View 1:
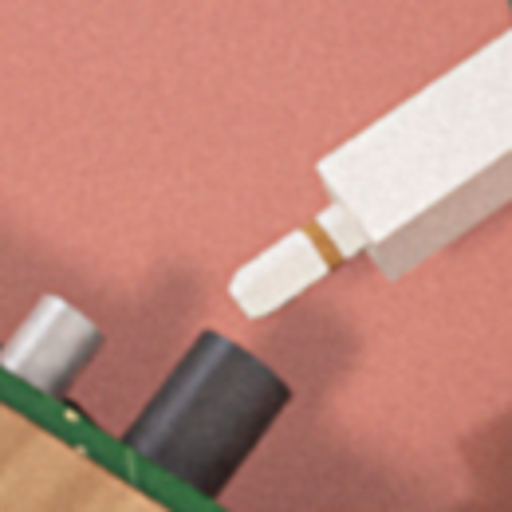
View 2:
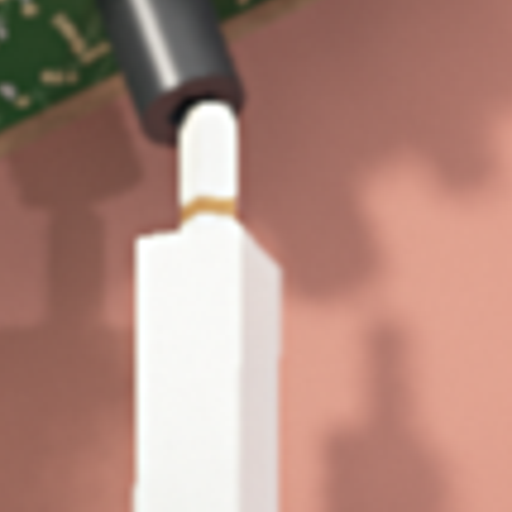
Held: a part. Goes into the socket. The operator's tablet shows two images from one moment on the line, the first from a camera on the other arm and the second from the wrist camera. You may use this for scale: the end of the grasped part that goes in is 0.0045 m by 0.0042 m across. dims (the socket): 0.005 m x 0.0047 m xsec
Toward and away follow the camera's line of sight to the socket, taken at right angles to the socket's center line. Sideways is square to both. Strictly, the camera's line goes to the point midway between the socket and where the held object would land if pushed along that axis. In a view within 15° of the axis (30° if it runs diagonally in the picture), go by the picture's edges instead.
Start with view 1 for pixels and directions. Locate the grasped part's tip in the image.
(240, 305)
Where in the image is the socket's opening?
(248, 363)
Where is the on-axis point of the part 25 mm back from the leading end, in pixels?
(480, 138)
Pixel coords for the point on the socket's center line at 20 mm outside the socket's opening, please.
(382, 184)
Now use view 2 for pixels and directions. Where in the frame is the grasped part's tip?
(211, 113)
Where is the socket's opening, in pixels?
(193, 112)
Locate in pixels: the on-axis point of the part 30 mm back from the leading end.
(209, 476)
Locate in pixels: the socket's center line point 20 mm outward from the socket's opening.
(272, 324)
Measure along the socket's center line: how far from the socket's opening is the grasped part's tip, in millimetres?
3.1 mm
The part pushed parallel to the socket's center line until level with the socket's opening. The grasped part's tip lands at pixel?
(199, 80)
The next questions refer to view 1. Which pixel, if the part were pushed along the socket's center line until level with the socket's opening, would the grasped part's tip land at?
(218, 334)
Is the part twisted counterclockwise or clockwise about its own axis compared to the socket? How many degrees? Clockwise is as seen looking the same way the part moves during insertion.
Unclear from this view: probably between 6° clockwise and 24° counterclockwise. I'd look again from closer, or from another side.
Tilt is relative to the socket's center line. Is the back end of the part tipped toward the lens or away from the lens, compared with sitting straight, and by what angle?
Toward the lens, 10°
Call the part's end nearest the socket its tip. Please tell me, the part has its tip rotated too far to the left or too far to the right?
Too far to the left.
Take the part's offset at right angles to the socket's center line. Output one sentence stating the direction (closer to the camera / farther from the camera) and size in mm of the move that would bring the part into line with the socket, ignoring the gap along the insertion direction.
Move it 2.5 mm farther from the camera.
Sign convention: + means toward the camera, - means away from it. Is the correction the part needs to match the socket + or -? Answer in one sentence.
The correction is -.
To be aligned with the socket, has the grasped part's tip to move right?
yes
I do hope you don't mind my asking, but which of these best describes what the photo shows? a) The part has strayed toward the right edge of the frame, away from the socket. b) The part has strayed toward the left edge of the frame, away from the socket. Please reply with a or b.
b
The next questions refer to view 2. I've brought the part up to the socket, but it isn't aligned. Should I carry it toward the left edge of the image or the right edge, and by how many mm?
The left edge, 1.3 mm
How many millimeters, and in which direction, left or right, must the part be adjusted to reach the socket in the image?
1.3 mm, left
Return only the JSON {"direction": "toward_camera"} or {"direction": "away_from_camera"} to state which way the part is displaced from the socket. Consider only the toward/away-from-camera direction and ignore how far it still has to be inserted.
{"direction": "toward_camera"}
